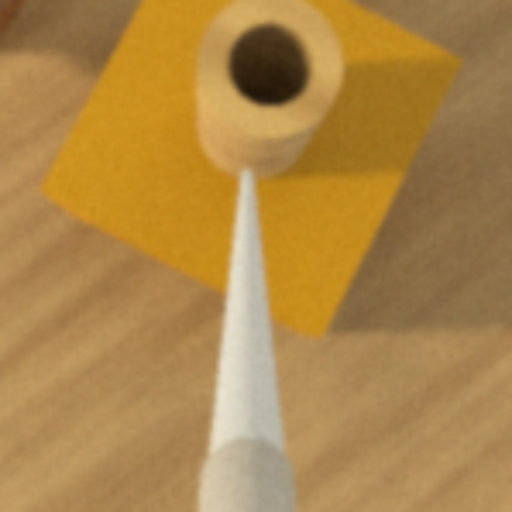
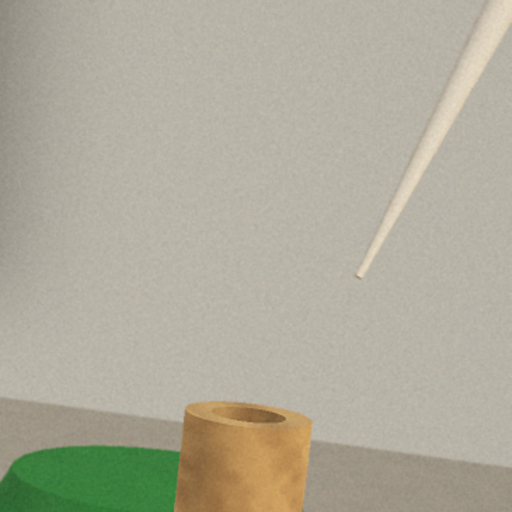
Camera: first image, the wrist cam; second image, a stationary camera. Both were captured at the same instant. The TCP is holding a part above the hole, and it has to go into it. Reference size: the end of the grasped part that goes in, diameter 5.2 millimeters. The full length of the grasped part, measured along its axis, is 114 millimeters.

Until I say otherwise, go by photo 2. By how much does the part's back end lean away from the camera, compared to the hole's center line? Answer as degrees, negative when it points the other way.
21.3
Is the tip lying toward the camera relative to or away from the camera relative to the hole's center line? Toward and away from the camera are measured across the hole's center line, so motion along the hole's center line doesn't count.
Away
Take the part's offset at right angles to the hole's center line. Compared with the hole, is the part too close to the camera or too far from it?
Too far
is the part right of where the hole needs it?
yes
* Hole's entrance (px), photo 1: (270, 64)
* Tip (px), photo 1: (247, 175)
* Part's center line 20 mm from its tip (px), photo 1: (247, 271)
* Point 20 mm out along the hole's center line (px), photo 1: (280, 29)
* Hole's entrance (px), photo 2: (248, 414)
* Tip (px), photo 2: (358, 277)
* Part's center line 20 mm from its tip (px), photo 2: (427, 144)
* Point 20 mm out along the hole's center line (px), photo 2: (266, 258)
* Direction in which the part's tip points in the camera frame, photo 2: [-0.48, 0.87, -0.15]
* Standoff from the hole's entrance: 18 mm
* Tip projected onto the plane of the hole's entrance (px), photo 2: (341, 414)
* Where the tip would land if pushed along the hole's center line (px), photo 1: (242, 190)
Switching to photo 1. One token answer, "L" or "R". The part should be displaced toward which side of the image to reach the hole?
R
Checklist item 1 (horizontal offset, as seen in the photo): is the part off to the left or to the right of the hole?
Left
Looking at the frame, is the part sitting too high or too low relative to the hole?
Too low
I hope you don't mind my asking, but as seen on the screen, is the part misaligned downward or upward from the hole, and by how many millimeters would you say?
Downward, 14 mm
